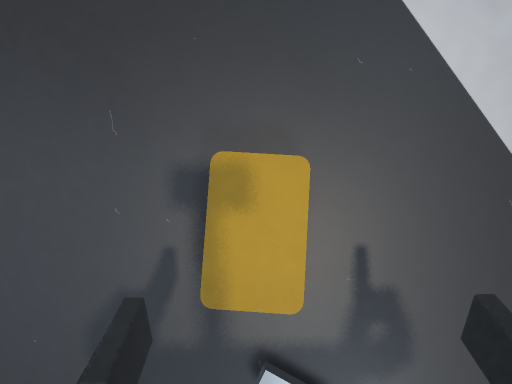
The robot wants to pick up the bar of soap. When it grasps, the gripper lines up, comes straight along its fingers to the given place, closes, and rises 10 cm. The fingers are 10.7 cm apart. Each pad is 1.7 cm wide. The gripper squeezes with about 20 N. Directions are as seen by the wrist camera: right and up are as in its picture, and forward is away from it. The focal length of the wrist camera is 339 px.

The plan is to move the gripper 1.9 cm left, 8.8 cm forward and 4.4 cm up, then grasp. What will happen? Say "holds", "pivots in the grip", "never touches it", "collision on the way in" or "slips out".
holds
